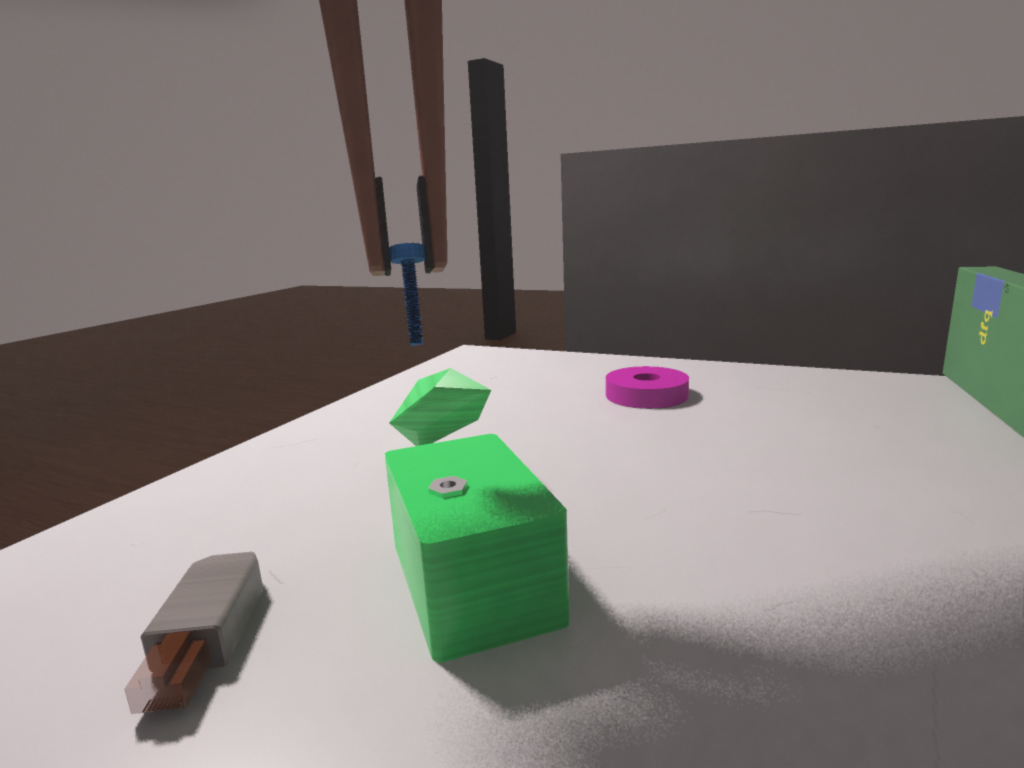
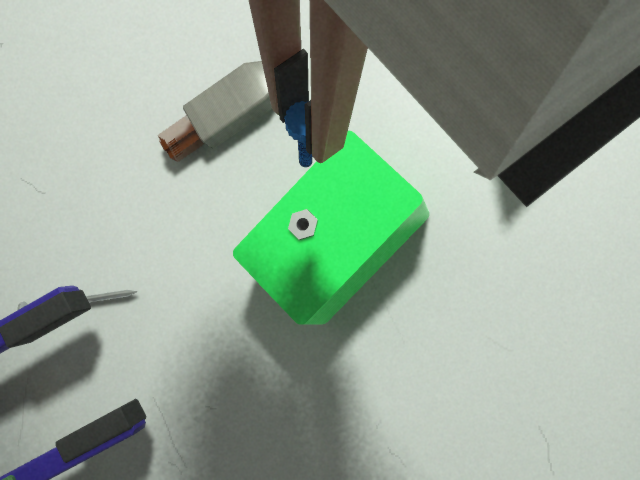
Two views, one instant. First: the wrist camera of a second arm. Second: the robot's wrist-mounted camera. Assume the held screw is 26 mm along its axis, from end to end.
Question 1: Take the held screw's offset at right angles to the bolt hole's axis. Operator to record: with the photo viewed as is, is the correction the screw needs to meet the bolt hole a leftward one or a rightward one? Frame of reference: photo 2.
Leftward
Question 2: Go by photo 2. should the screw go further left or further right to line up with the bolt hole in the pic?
further left
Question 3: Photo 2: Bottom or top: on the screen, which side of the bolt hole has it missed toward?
top
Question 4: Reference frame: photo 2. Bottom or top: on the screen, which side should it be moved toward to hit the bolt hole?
bottom
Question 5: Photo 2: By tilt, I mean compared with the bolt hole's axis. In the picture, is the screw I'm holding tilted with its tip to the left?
Yes
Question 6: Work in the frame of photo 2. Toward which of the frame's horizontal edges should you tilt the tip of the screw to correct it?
Toward the top edge
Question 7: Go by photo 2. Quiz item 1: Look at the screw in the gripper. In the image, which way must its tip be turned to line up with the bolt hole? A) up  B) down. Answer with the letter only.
A
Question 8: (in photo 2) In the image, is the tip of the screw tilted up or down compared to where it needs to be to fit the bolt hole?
down
